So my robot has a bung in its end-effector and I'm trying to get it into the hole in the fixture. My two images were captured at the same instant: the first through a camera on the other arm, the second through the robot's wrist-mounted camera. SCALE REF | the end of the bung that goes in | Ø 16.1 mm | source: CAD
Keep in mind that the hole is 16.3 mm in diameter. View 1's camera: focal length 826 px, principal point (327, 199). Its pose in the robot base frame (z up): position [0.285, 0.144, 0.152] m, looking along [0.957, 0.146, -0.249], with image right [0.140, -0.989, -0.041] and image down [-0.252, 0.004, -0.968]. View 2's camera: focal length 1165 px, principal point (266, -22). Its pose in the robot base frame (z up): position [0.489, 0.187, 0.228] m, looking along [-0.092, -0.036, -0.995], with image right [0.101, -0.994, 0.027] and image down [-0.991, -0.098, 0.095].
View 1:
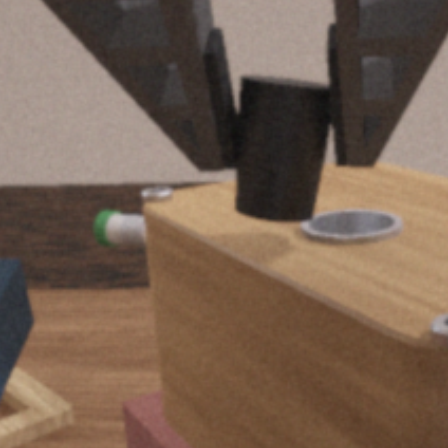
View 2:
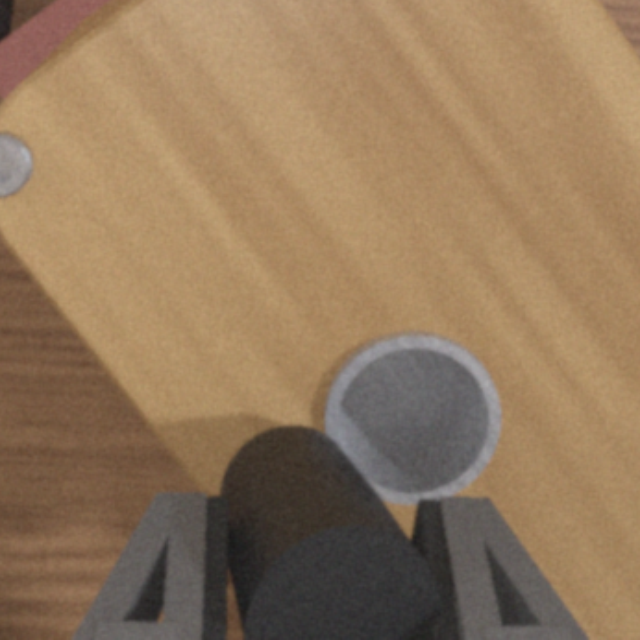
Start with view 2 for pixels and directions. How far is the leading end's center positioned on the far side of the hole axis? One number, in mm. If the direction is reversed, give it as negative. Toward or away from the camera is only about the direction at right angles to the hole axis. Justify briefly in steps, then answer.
View 2: leading end at (287, 491), hole at (413, 421)
View 1: leading end at (274, 212), hole at (351, 222)
Let g be the gap along the axis, d the offset away from view 2's camera, and s the offset to the right in view 2
s ≈ -14.5 mm
In view 2 it looks 2.8 mm out along the axis: 0.46 g + 0.88 d + 0.1 s = 2.8
In view 1 it looks 2.2 mm out along the axis: 0.96 g - 0.27 d + 0.05 s = 2.2
Solving: g = 3.8 mm, d = 2.8 mm
Answer: +2.8

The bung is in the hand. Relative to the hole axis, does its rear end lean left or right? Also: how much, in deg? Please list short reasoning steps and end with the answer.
Leading end at (287, 491)
20 mm back along its center line: (334, 600)
If it were straight, that would be at (297, 614)
The difference has a component of 38.6 px right
At about 11.49 px/mm, that's 38.6 / 11.49 = 3.4 mm
Its rear end leans asin(3.4 / 20) = 10° that way, so its leading end points left
Answer: right, 10°

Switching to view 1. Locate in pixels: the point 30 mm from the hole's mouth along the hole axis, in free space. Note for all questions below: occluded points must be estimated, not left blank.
(345, 60)

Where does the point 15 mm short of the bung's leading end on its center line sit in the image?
(283, 130)

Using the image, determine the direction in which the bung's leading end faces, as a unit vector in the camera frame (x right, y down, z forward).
[-0.12, 0.97, 0.20]

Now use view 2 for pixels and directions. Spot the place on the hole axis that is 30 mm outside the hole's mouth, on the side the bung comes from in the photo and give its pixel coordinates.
(469, 595)

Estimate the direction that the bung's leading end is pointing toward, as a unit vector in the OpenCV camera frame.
[-0.19, -0.04, 0.98]

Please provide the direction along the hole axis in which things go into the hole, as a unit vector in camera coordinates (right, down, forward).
[-0.03, -0.10, 1.00]

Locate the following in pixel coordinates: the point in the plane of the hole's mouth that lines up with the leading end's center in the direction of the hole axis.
(285, 472)

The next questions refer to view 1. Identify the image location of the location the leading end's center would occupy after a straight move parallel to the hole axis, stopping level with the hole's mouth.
(275, 233)

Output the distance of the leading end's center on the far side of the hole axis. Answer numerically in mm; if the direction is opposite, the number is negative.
-4.7

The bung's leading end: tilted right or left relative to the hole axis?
left

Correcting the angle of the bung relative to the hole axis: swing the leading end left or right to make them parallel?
right
